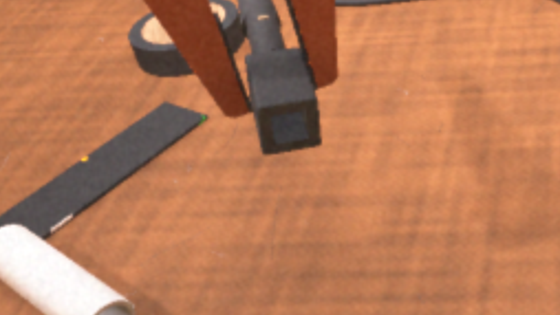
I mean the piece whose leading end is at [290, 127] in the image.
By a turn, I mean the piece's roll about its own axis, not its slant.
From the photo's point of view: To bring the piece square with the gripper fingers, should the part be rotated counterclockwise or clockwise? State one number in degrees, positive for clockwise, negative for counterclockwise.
-10
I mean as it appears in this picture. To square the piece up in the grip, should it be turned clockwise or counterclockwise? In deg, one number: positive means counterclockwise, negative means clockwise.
10
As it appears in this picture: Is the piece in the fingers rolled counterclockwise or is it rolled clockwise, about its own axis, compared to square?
clockwise
